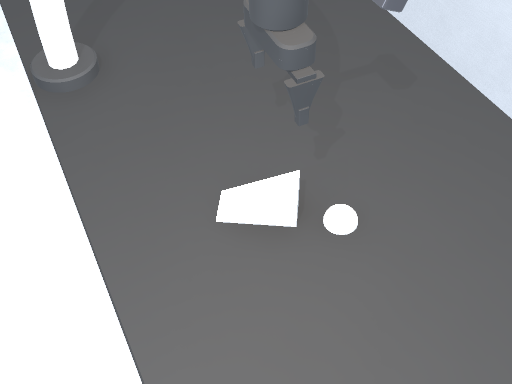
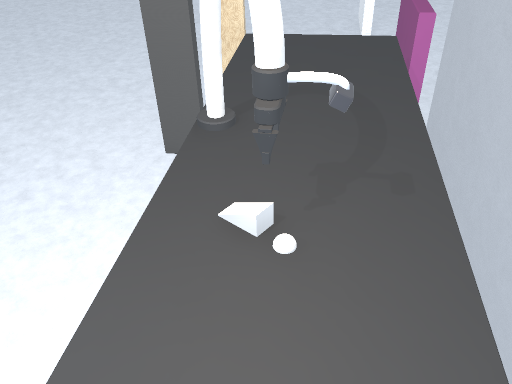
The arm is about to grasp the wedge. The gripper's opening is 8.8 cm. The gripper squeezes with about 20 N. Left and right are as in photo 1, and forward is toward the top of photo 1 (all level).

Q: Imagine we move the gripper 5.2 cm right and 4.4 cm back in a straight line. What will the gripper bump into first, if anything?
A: Nothing
